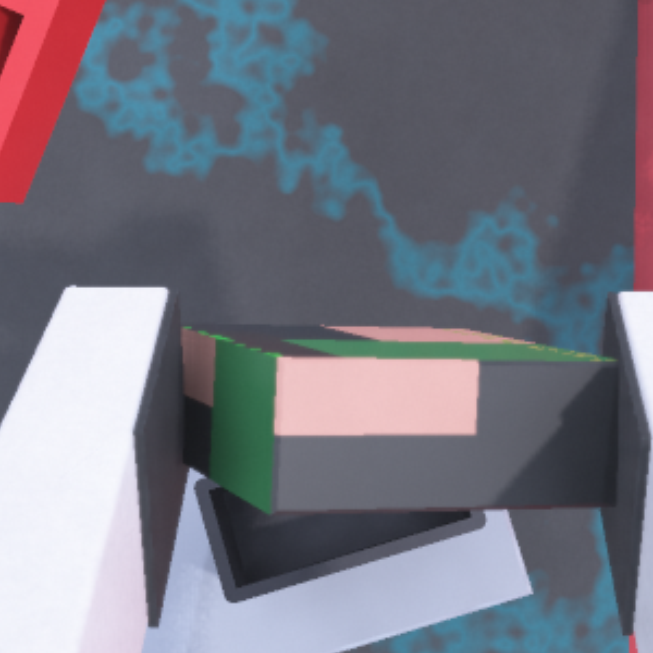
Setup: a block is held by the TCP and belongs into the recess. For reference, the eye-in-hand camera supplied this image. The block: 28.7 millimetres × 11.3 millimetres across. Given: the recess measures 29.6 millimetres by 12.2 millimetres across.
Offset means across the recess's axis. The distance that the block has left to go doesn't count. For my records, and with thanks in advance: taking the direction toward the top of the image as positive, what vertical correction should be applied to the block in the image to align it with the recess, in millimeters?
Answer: -10.1 mm
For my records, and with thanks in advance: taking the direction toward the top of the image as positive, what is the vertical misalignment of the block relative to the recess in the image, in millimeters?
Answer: +10.1 mm
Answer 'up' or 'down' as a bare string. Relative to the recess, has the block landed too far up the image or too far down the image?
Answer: up
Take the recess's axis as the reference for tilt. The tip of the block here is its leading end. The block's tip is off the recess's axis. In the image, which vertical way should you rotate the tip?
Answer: Down
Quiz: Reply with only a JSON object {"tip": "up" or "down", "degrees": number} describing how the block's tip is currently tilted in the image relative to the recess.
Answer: {"tip": "up", "degrees": 11}
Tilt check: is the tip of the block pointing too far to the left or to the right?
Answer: left
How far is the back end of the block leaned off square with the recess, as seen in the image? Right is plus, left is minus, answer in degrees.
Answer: 22°
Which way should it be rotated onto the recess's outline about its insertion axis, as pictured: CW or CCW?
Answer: CCW
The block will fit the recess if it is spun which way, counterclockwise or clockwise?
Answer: counterclockwise
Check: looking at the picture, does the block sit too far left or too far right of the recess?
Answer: Too far left
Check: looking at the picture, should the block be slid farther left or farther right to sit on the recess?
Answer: Farther right
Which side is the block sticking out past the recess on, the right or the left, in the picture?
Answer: left
